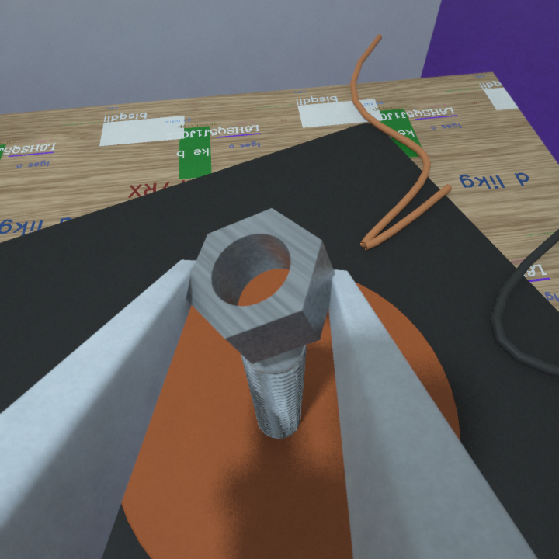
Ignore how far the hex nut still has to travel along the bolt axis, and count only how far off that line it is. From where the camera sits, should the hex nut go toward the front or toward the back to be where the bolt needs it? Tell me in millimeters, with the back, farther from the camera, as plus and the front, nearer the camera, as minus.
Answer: -7.2 mm
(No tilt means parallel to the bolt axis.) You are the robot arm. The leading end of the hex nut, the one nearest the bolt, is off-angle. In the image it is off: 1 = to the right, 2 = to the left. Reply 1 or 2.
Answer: 1
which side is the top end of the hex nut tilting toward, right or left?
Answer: left
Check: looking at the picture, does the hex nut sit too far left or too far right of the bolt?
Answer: Too far right
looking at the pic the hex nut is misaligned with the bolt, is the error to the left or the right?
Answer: to the right
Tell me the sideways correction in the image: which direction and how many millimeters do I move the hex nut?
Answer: Left, 0.9 mm
